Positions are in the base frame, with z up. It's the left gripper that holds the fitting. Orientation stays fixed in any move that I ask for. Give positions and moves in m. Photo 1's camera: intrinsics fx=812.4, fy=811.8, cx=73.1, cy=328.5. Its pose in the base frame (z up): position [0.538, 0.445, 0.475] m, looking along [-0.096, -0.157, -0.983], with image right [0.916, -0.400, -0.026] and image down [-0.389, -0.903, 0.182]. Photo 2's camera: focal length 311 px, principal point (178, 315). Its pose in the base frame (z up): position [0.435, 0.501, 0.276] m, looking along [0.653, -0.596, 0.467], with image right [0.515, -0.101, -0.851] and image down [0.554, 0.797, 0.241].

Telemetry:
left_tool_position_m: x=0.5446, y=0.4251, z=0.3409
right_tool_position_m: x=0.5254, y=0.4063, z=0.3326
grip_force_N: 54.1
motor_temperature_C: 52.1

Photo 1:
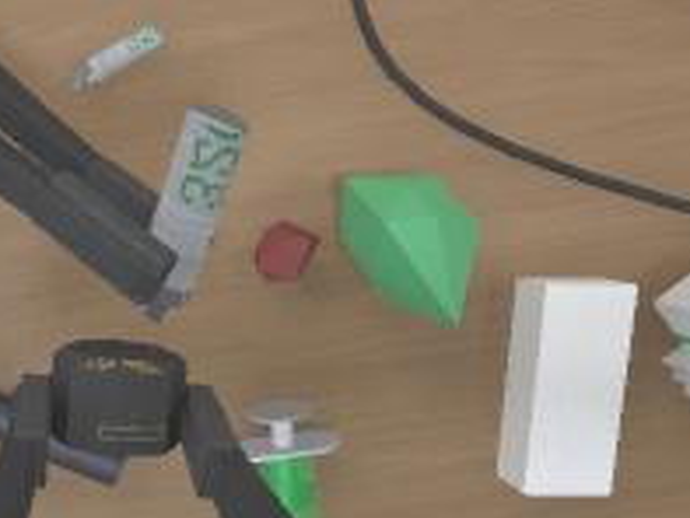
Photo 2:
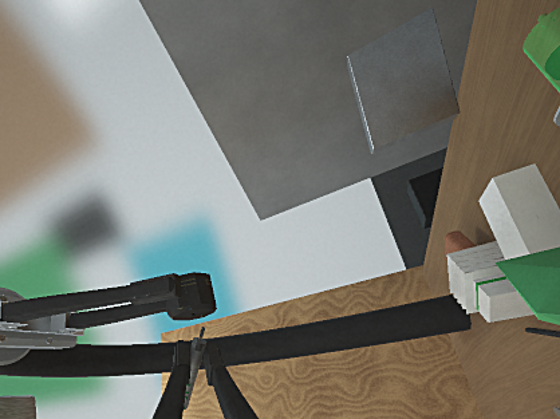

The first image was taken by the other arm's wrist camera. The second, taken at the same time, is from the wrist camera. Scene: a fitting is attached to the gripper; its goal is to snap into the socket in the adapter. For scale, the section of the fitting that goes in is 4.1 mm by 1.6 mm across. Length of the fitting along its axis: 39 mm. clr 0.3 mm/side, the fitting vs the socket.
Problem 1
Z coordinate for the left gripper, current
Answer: 0.3409

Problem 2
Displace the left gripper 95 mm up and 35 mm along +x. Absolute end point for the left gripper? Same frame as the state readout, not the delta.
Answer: x=0.5796, y=0.4251, z=0.4359

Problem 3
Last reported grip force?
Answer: 54.1 N
